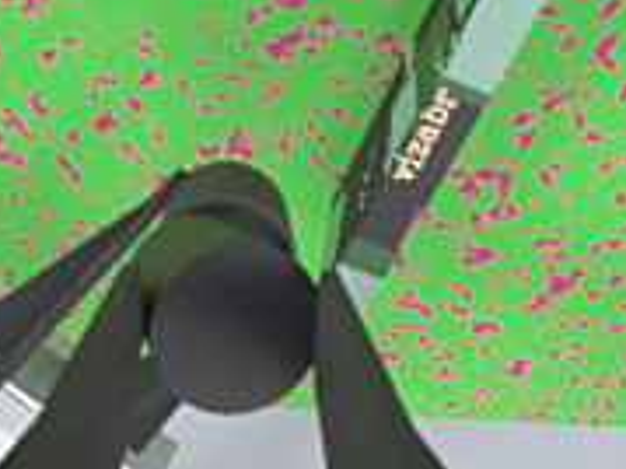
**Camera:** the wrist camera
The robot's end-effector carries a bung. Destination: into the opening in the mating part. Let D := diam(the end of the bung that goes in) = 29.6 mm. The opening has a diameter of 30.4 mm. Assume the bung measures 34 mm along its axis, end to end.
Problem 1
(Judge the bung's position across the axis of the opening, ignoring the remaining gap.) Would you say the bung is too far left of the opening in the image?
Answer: Yes
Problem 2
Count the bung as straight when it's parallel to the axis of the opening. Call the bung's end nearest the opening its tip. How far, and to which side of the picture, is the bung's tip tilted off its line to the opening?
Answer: 16.3° to the left
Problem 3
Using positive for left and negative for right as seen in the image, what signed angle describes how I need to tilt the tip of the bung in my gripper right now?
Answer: -16.3°
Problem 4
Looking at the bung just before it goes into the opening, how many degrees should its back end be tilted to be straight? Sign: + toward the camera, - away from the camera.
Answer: -4.7°
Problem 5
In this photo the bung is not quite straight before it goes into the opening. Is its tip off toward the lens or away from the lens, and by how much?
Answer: Away from the lens, 4.7°
